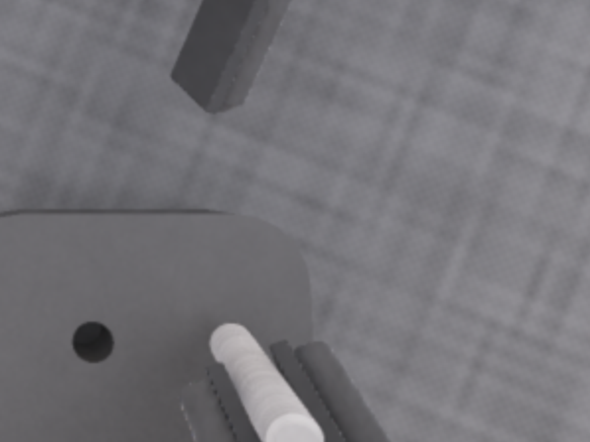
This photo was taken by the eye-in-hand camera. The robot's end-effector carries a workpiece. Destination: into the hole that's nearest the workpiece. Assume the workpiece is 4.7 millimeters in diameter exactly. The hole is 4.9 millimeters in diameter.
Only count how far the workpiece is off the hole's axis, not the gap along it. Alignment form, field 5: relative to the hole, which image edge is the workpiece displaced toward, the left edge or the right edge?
Left edge
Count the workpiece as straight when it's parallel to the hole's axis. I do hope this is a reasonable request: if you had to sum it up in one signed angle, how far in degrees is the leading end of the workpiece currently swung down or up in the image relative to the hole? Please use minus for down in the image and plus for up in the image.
+6°
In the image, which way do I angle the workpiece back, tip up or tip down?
Tip down
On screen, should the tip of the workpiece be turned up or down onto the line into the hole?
down
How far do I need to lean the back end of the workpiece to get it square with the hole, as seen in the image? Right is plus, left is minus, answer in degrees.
3°
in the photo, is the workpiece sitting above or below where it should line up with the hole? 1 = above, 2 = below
1
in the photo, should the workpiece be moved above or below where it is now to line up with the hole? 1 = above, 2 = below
2
